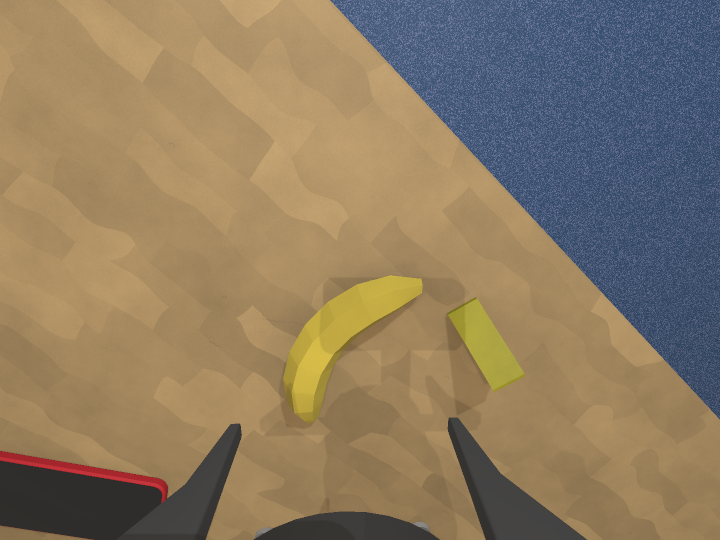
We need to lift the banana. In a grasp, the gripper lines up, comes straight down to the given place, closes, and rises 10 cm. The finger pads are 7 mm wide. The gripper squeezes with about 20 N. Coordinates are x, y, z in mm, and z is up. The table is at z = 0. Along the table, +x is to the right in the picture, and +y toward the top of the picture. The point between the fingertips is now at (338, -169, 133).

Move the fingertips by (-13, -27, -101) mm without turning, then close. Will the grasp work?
No

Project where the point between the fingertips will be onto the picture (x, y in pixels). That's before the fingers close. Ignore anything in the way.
(326, 353)

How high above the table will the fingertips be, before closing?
32 mm
